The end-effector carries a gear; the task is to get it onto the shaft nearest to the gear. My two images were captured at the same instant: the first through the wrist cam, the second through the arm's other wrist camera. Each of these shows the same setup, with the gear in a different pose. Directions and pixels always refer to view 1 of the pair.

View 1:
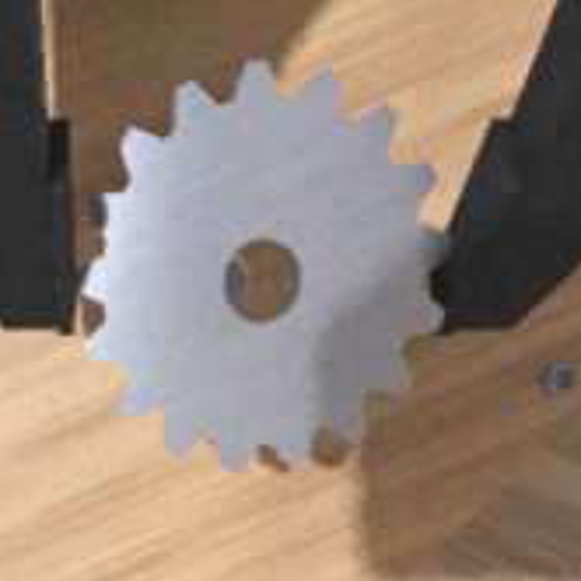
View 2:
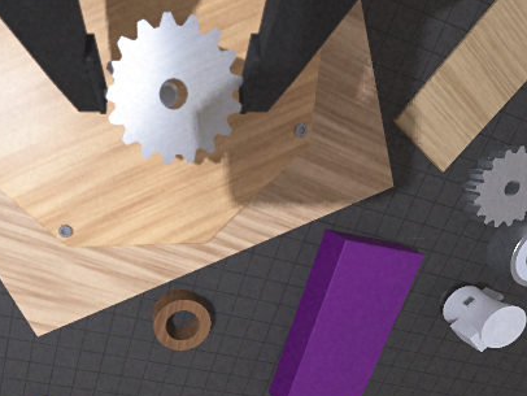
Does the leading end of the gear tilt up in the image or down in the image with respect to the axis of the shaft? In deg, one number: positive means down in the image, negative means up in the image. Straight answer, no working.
-3
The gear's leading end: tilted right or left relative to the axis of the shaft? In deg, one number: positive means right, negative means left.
7

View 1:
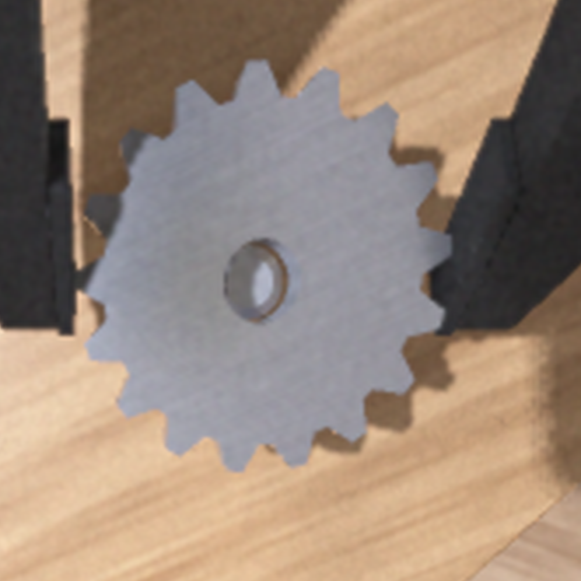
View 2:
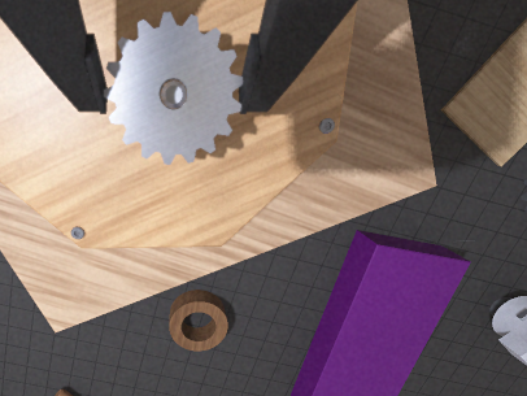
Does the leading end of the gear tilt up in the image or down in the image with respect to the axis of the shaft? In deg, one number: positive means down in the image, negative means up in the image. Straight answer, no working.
0
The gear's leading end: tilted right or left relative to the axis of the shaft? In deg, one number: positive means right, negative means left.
0
